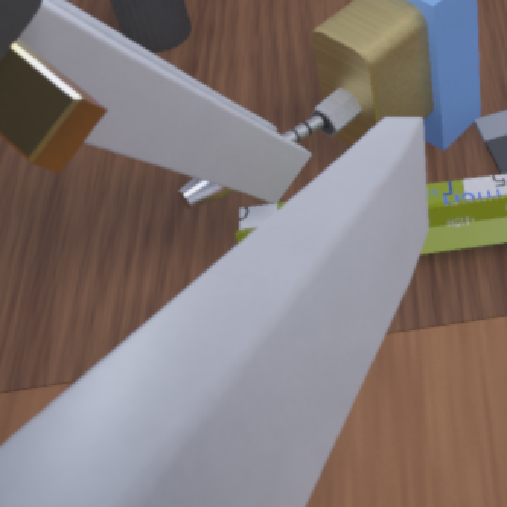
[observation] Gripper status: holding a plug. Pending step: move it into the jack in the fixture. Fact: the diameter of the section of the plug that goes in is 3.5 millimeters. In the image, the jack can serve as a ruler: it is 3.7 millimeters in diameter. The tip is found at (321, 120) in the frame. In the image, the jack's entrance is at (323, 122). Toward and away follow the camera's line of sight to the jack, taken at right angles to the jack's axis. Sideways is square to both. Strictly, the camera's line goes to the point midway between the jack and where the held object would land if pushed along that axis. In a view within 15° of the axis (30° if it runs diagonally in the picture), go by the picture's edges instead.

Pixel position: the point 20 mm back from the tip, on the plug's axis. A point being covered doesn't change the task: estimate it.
(255, 158)
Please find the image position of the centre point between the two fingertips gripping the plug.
(270, 161)
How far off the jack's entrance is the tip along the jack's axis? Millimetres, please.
0 mm
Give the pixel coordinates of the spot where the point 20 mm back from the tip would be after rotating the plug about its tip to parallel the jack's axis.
(264, 166)
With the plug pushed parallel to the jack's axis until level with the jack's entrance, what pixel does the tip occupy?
(322, 119)
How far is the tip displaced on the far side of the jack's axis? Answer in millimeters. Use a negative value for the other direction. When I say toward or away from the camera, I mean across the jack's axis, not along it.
-1
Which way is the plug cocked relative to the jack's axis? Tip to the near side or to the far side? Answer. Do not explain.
near side
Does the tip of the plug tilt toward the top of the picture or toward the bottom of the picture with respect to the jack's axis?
down
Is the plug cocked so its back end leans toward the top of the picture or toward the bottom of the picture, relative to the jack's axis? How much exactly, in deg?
8° up
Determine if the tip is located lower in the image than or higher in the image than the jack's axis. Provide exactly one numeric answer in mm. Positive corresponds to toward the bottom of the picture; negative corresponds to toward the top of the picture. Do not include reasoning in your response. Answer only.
-1
